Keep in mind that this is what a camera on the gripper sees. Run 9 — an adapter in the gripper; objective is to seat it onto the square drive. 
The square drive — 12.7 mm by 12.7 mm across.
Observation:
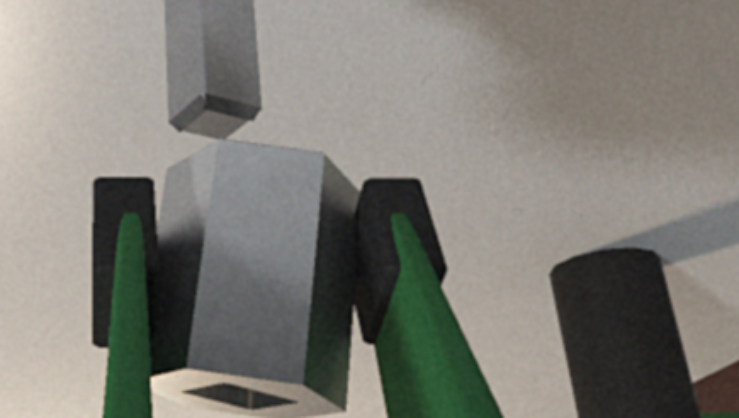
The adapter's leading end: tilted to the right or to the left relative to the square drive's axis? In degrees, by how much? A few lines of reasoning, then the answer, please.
Leading end at (264, 179)
30 mm back along its center line: (242, 365)
If it were straight, that would be at (278, 365)
The difference has a component of 35.9 px to the left
At about 6.81 px/mm, that's 35.9 / 6.81 = 5.3 mm
Its tail end leans asin(5.3 / 30) = 10° that way, so its leading end points to the right
Final answer: right, 10°
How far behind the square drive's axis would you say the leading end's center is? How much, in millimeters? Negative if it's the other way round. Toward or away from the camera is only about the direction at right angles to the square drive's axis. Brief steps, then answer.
Leading end at (264, 179), square drive at (215, 126)
Gap along the axis ≈ 16.4 mm
Pushed straight on, it lands at (257, 90)
Its miss has a component of 32.8 px toward the viewer
Scale that way ≈ 2.78 px/mm
Offset = 32.8 / 2.78 = 11.8 mm
Final answer: -11.8
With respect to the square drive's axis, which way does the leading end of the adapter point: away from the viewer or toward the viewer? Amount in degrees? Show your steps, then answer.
If it were straight, the adapter would be seen about 66° from end-on
It's seen about 67° from end-on
Its tail end leans 67 - 66 = 1° away from the viewer, so its leading end points toward the viewer
Final answer: toward, 1°
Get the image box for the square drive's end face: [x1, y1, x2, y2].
[175, 106, 256, 143]
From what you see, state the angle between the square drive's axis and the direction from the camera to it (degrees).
62°
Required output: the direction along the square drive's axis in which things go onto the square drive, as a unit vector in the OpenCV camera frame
[-0.04, -0.89, 0.45]
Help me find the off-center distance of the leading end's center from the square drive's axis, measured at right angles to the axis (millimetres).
14.1 mm
